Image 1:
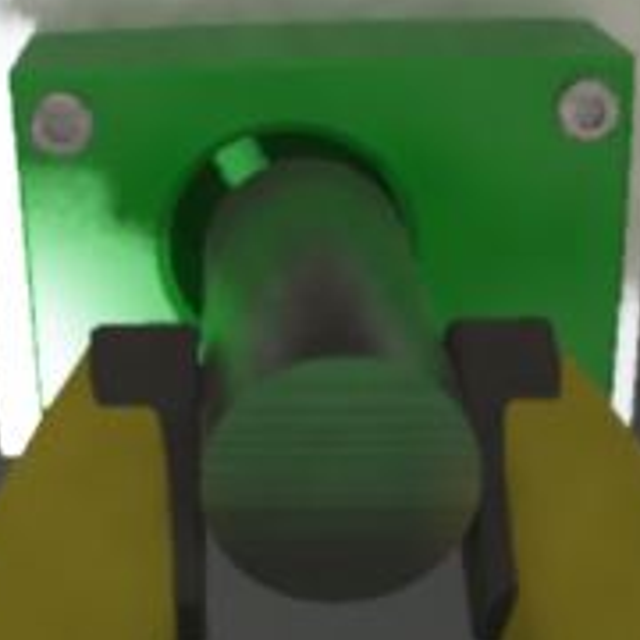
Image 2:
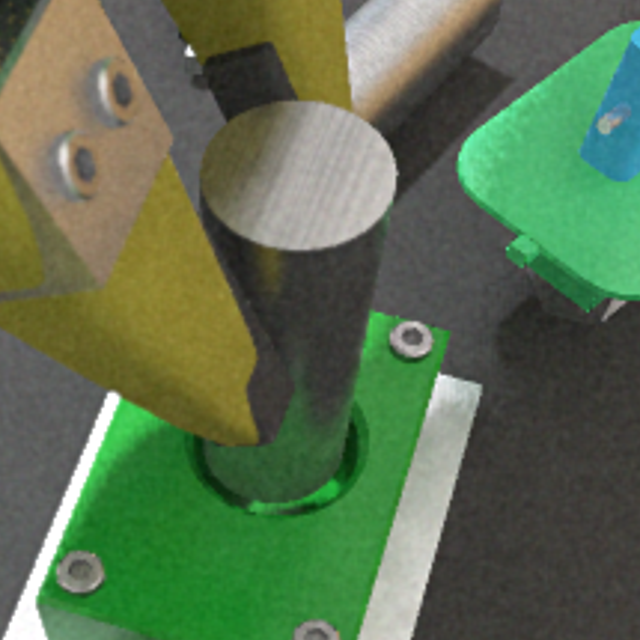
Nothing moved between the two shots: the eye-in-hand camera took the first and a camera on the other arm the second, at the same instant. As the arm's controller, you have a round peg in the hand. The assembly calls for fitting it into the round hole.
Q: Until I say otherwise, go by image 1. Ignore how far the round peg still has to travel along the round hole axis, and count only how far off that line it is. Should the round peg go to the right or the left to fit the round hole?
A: It should go to the left.

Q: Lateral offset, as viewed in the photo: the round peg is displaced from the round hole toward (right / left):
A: Right

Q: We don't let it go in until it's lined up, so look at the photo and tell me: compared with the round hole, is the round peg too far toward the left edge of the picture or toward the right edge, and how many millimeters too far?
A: Toward the right edge, 2 mm
